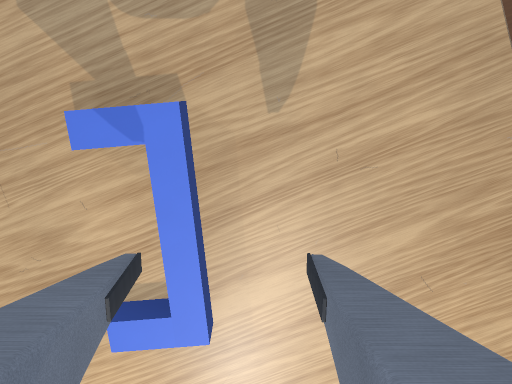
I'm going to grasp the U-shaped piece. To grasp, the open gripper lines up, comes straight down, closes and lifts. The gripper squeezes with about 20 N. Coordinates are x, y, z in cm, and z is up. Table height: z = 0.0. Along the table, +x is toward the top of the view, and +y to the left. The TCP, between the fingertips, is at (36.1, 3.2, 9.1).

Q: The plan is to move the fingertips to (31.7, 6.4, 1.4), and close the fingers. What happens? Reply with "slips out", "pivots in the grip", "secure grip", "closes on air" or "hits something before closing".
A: secure grip
